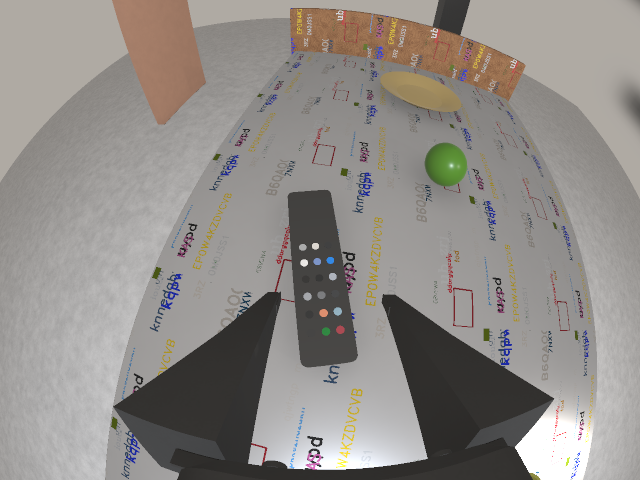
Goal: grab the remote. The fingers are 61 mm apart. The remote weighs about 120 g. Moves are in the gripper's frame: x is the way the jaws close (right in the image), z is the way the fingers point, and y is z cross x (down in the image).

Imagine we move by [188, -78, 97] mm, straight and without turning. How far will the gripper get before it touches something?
All the way
